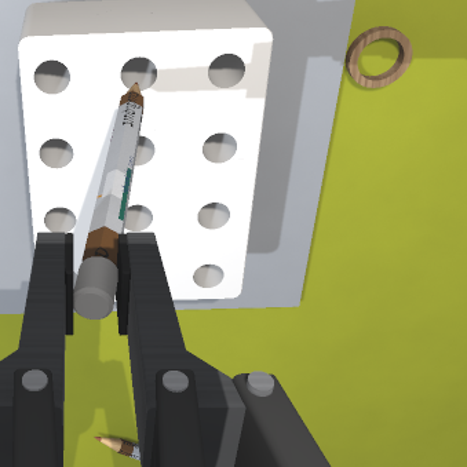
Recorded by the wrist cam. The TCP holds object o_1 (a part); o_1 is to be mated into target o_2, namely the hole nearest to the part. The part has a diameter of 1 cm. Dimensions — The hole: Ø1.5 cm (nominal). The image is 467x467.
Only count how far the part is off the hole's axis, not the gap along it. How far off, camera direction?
3.0 mm too far from the camera.
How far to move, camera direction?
3.0 mm toward the camera.
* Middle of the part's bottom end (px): (136, 83)
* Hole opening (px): (138, 74)
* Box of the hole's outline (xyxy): [120, 56, 157, 91]
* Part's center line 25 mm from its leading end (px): (131, 108)
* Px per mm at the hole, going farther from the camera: 2.3
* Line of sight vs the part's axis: 23°
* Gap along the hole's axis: 1.3 mm
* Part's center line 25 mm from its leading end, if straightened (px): (141, 108)
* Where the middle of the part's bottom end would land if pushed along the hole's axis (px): (136, 81)
